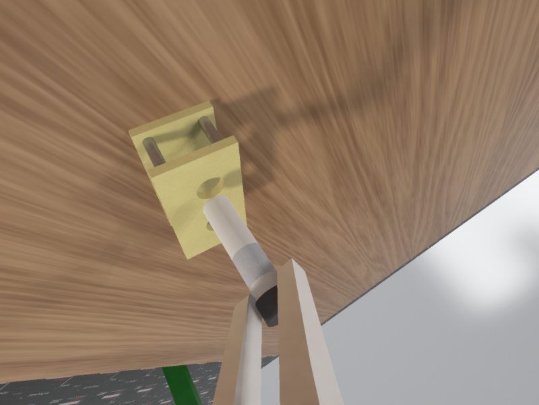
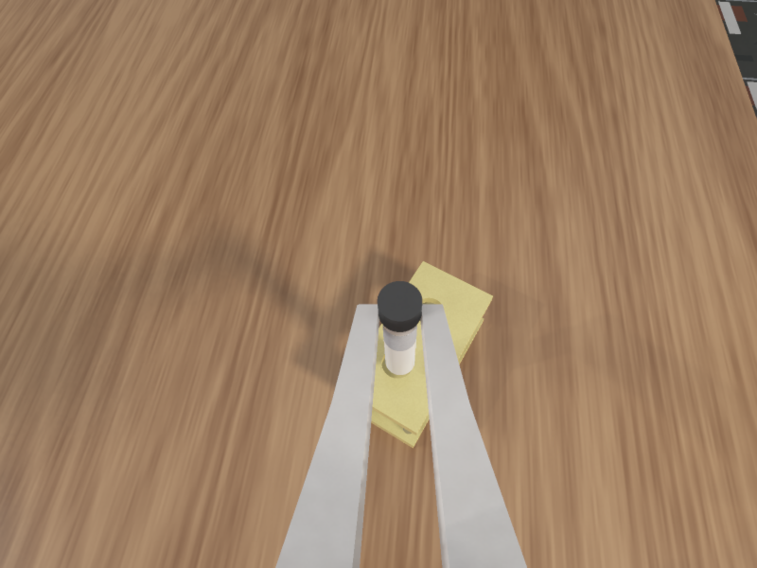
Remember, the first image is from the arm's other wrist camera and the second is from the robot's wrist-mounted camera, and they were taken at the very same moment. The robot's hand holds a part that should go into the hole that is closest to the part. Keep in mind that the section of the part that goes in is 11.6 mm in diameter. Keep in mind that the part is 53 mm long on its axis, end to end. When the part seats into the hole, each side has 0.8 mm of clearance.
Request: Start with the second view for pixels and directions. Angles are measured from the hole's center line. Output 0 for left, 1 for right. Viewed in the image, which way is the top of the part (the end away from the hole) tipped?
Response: 0
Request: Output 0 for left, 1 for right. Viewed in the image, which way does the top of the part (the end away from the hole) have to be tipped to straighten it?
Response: 1
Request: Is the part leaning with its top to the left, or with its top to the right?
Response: Top to the left
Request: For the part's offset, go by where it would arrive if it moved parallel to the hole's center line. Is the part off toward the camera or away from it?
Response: toward
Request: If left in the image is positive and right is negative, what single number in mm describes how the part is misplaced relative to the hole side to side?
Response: -1 mm
